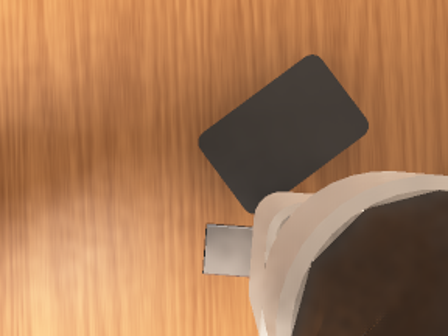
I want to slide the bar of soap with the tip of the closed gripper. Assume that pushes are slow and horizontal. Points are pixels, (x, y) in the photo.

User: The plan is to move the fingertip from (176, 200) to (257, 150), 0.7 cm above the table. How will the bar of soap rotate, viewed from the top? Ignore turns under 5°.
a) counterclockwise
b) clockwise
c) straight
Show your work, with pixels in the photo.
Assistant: In the photo, it goes mostly right.
The center of mass is at (281, 134).
The push's line passes through the center of mass.
Pushing right, through the center of mass, slides it with almost no turn.
Answer: c
